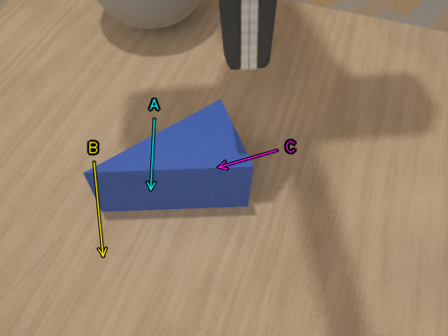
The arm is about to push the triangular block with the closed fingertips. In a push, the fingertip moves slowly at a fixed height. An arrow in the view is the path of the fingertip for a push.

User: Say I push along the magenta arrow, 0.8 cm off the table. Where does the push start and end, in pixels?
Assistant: From [277, 150] to [218, 167]

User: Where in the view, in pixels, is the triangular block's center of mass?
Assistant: [189, 166]

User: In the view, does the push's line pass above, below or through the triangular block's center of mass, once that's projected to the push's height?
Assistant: Through it

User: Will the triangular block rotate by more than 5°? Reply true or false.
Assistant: false
